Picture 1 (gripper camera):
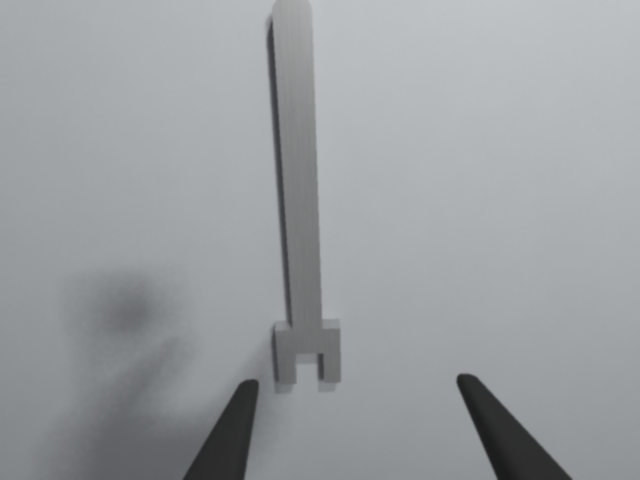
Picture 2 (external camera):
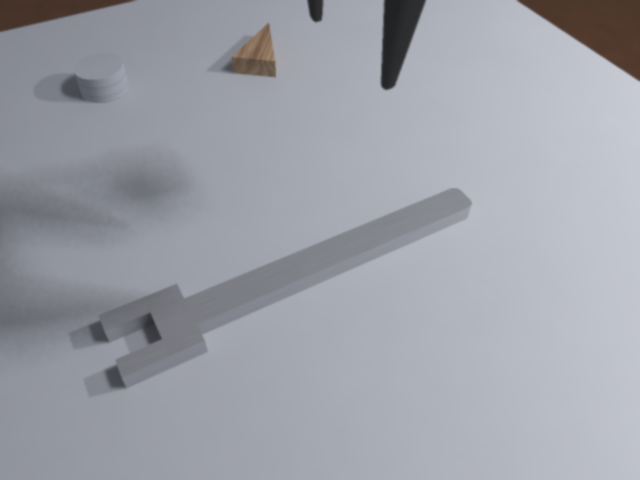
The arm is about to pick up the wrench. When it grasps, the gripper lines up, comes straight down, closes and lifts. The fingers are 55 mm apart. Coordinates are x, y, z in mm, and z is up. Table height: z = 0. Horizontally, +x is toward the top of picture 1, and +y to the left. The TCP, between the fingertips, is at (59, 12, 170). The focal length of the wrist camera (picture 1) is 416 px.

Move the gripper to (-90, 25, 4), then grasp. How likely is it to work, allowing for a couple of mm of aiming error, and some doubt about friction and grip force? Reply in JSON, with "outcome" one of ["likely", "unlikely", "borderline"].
{"outcome": "unlikely"}

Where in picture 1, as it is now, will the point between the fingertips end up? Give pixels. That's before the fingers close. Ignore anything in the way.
(313, 385)

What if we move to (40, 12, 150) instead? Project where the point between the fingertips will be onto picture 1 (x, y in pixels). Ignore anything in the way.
(350, 385)

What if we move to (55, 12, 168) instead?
(355, 388)

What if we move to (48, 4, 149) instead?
(372, 364)

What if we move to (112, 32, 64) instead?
(294, 133)

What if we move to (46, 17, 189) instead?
(341, 478)

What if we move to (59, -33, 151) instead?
(491, 339)
